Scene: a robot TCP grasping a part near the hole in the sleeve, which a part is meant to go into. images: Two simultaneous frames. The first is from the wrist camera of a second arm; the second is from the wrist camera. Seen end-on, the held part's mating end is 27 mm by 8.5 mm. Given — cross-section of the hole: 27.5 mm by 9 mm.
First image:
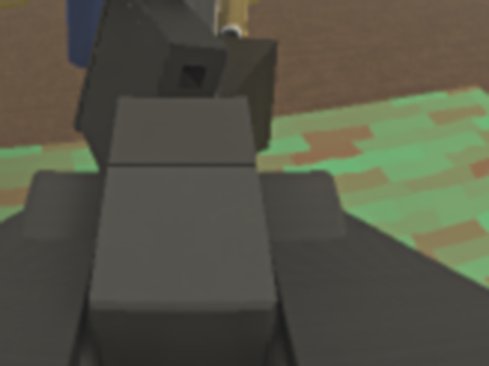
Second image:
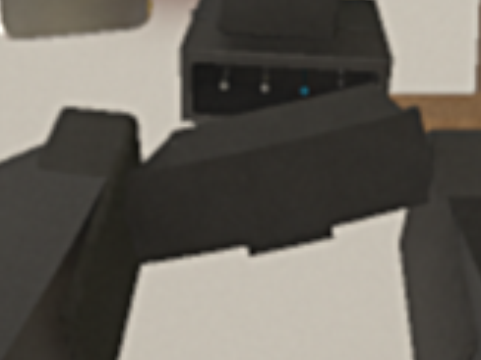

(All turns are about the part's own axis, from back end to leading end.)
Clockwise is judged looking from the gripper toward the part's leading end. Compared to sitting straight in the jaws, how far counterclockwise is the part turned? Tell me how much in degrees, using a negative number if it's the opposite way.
17
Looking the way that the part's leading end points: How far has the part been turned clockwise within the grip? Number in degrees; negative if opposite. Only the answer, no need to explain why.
-17
